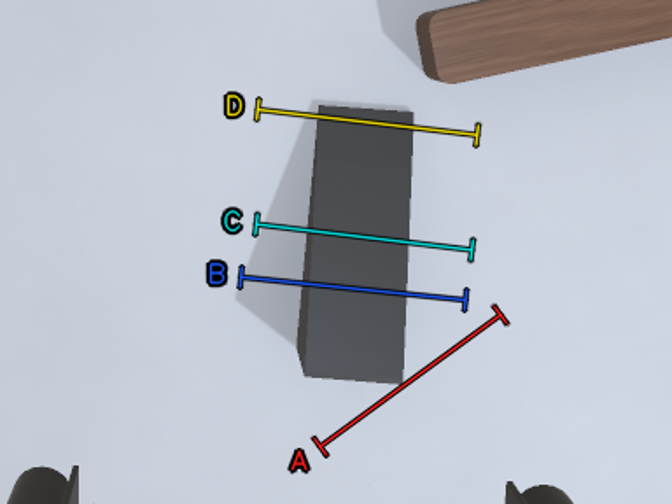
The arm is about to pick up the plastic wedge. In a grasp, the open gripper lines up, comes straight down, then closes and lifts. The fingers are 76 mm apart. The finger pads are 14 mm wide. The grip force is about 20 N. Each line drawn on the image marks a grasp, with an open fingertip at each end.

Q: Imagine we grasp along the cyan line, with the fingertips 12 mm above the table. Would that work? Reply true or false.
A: true
